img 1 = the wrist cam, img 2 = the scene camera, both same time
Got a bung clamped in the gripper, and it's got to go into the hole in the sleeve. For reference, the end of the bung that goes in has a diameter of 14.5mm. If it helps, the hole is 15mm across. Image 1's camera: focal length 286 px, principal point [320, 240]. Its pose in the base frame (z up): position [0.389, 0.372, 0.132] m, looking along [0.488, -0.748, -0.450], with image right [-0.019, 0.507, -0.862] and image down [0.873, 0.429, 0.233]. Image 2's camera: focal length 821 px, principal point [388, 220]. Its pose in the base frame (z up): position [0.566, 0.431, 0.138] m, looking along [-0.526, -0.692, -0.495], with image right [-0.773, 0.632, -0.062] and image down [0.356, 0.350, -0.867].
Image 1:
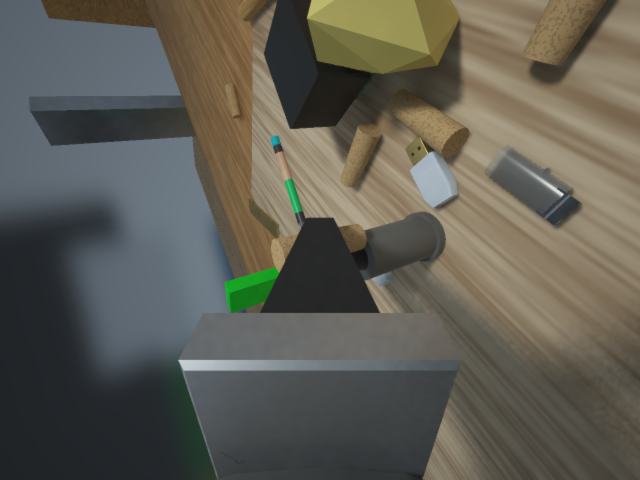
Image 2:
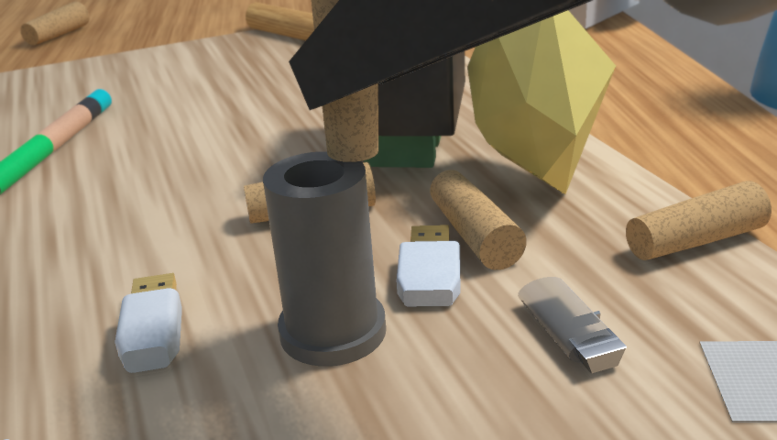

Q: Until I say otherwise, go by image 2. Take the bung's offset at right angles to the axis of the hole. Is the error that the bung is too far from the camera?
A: Yes

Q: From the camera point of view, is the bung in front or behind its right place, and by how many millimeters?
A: Behind, 7 mm

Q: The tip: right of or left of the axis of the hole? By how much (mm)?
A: right, 10 mm

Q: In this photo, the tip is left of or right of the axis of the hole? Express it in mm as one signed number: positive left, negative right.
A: -10

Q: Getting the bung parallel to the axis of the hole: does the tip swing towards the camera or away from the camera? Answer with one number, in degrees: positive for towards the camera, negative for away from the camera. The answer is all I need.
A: -1

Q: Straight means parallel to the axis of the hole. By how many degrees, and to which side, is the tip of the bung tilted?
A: 2° to the left

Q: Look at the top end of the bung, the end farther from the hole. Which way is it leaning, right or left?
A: Right
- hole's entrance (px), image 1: [359, 256]
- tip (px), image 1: [358, 236]
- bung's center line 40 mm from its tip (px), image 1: [284, 254]
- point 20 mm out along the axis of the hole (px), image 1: [326, 267]
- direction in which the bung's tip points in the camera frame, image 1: [0.86, -0.20, 0.47]
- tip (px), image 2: [352, 151]
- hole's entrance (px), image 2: [314, 173]
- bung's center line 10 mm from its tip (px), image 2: [350, 114]
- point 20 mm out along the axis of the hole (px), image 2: [305, 97]
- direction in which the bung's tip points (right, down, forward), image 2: [0.03, 0.88, 0.47]
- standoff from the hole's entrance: 2 mm
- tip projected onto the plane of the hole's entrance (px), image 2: [353, 157]
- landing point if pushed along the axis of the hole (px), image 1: [361, 236]

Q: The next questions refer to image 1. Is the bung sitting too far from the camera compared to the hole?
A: No

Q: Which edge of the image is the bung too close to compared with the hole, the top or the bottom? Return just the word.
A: top

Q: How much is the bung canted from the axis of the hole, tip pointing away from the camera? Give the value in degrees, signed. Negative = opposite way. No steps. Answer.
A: +1
